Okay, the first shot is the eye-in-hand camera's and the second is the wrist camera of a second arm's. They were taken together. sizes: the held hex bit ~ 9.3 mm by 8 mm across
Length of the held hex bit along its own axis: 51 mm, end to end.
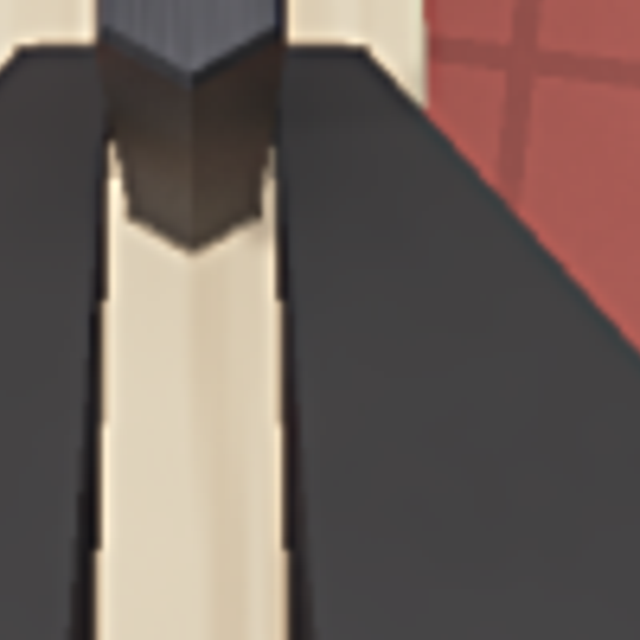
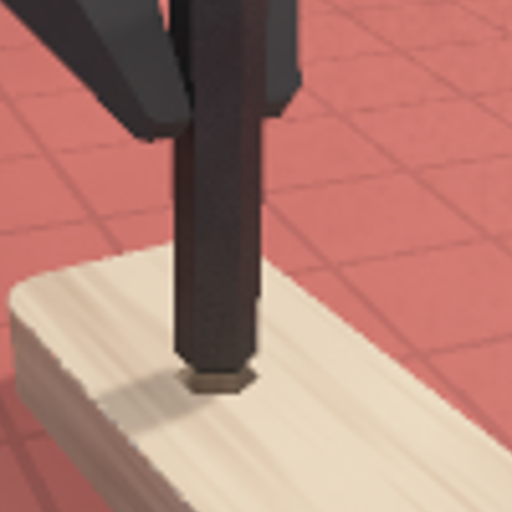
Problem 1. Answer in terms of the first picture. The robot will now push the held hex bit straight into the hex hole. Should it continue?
Yes. It's lined up and straight, so slide it straight in.
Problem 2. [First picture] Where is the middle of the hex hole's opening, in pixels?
(192, 181)
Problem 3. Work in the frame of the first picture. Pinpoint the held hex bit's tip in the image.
(193, 176)
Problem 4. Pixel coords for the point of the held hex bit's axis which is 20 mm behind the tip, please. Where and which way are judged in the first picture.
(192, 115)
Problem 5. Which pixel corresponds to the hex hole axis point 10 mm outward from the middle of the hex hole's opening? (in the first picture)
(192, 153)
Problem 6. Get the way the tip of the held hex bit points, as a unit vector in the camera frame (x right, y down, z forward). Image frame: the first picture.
[0.00, 0.20, 0.98]
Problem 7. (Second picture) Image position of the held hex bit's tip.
(216, 357)
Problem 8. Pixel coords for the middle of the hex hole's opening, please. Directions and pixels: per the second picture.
(217, 375)
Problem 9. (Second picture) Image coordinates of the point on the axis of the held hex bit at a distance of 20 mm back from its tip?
(217, 188)
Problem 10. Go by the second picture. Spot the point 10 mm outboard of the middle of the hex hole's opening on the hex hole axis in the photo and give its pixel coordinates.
(217, 295)
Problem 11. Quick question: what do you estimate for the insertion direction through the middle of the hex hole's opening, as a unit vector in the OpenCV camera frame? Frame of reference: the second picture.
[-0.03, 0.79, 0.62]
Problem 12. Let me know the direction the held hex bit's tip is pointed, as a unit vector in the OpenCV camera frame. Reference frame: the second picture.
[-0.03, 0.79, 0.62]
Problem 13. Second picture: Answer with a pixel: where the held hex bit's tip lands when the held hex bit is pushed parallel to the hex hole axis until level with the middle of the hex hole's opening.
(216, 375)
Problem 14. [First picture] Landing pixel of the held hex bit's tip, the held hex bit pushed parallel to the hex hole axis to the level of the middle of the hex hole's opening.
(193, 181)
